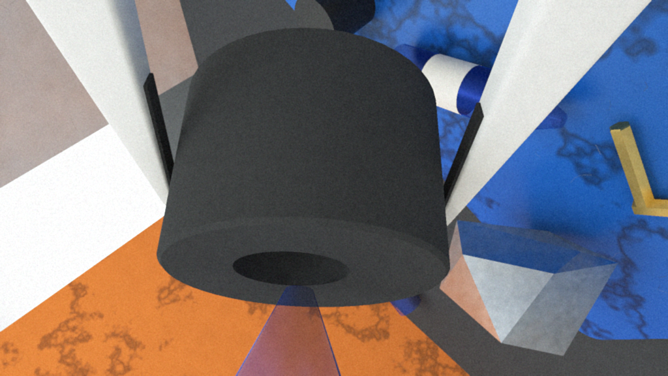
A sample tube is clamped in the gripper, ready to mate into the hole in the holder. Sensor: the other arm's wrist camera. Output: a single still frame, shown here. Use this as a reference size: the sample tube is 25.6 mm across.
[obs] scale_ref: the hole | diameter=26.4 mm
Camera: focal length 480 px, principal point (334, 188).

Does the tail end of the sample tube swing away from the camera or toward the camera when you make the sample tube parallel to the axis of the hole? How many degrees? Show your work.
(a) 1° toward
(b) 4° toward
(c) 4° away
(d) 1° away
Tip at (299, 289)
10 mm back along its center line: (295, 333)
If it were straight, that would be at (297, 333)
The difference has a component of 0.5 px toward the camera
At about 0.76 px/mm, that's 0.5 / 0.76 = 0.7 mm
Its tail end leans asin(0.7 / 10) = 4° that way, so its tip points away from the camera
Final answer: c

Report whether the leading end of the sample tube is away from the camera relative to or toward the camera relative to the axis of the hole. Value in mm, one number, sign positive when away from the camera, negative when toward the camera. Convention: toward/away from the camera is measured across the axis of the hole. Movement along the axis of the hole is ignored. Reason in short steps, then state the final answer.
Tip at (299, 289), hole at (291, 270)
Gap along the axis ≈ 2.9 mm
Pushed straight in, it lands at (300, 277)
Its miss has a component of 6.7 px away from the camera
Scale that way ≈ 1.21 px/mm
Offset = 6.7 / 1.21 = 5.5 mm
Final answer: 5.5

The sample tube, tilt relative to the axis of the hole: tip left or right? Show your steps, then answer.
Tip at (299, 289)
10 mm back along its center line: (295, 333)
If it were straight, that would be at (297, 333)
The difference has a component of 2.1 px left
At about 4.46 px/mm, that's 2.1 / 4.46 = 0.5 mm
Its tail end leans asin(0.5 / 10) = 3° that way, so its tip points right
Final answer: right

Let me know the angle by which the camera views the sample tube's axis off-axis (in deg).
72°

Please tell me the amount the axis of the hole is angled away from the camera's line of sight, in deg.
74°

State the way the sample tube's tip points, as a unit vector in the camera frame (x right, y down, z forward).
[0.07, -0.86, 0.50]
